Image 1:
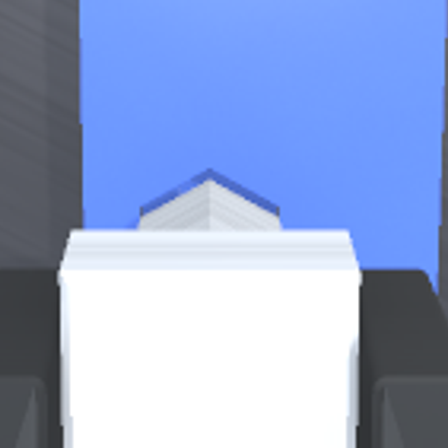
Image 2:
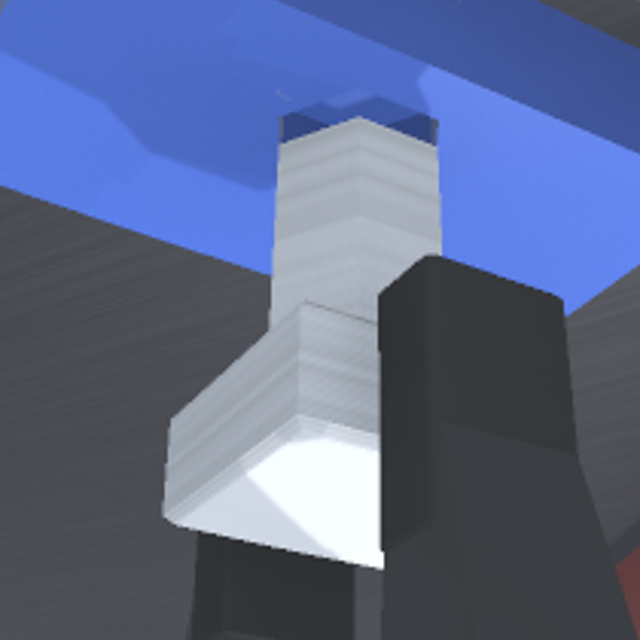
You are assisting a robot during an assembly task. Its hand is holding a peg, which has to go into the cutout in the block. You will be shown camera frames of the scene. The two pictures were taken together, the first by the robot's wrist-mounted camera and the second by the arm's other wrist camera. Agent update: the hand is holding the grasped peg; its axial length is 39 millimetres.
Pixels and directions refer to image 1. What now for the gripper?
It's lined up and straight, so guide it straight in.
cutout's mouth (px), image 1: (209, 245)
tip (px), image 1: (209, 256)
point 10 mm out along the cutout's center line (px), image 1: (209, 277)
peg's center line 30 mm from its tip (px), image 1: (209, 372)
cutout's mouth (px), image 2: (357, 147)
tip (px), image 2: (357, 173)
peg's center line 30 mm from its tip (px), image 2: (356, 427)
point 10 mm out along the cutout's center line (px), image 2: (357, 223)
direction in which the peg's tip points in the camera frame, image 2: [0.00, -0.77, 0.64]
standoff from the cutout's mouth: 3.5 mm
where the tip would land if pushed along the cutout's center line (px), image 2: (357, 147)
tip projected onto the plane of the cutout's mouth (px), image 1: (209, 245)
